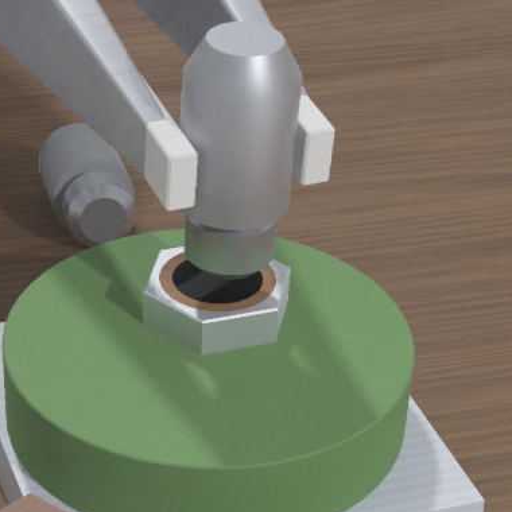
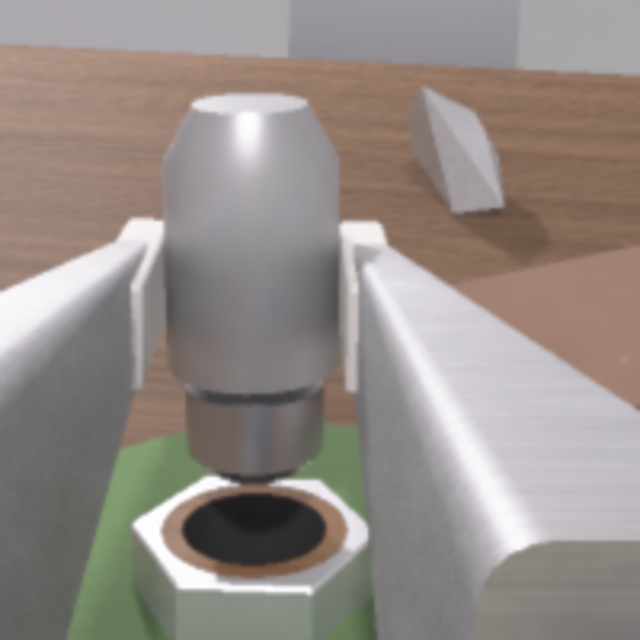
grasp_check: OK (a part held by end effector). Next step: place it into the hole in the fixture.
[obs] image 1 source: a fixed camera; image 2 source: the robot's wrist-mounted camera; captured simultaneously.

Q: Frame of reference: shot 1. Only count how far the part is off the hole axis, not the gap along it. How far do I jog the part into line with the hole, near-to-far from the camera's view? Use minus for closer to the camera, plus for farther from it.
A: +4.2 mm
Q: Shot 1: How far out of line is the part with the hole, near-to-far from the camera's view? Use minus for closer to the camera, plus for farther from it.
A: -4.2 mm
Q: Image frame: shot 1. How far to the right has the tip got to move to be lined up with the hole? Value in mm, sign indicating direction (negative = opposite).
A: -1.9
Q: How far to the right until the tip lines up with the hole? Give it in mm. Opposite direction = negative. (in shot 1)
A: -1.9
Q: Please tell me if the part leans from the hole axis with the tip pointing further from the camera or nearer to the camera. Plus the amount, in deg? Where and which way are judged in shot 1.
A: 0°
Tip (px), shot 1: (227, 262)
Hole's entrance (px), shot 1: (217, 278)
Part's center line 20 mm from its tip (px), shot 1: (234, 173)
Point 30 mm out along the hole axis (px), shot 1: (223, 146)
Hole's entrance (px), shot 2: (254, 527)
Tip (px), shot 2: (256, 462)
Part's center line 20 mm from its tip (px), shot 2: (253, 315)
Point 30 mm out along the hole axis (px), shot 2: (256, 302)
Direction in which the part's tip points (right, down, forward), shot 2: [0.01, 0.99, 0.17]
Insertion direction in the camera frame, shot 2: [-0.02, 0.99, 0.17]
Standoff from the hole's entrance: 6.7 mm
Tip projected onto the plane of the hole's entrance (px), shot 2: (255, 510)
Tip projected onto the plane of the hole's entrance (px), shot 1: (226, 290)
